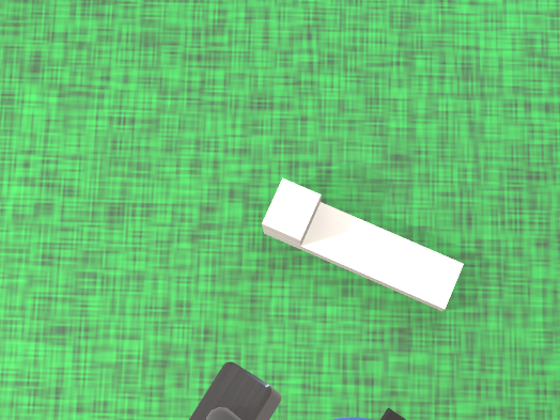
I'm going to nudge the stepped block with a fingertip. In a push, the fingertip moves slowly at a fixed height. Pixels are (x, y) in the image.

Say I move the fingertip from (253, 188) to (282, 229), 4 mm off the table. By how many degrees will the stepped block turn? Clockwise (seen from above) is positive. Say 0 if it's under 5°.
-8
